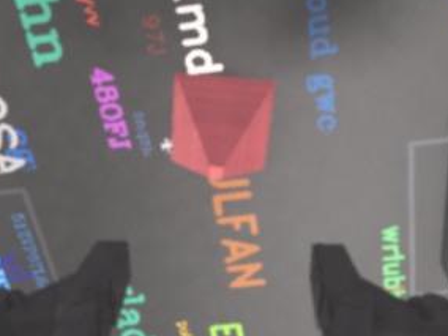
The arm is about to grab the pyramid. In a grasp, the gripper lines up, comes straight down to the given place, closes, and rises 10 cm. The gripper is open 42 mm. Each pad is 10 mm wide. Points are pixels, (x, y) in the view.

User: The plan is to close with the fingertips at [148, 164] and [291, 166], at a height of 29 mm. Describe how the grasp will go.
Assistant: It's held firmly, and lifts cleanly.
